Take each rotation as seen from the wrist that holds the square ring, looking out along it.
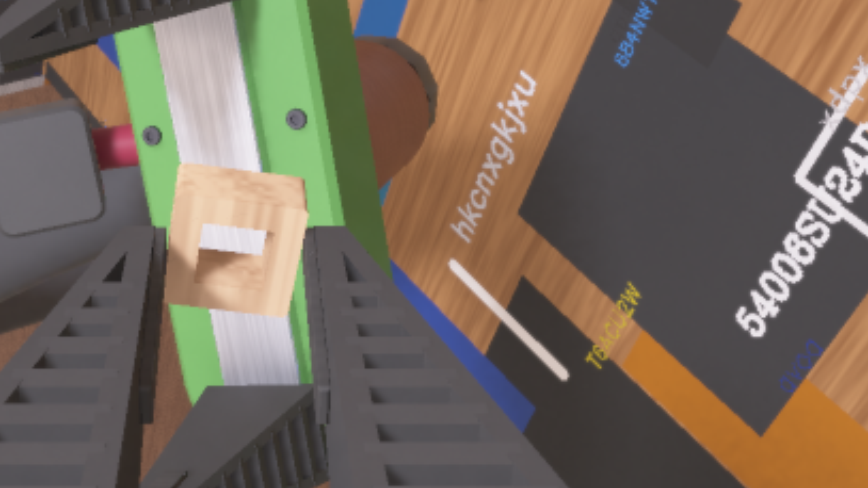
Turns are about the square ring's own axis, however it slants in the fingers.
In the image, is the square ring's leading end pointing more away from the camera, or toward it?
Away

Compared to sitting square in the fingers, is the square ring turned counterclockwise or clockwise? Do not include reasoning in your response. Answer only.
Clockwise
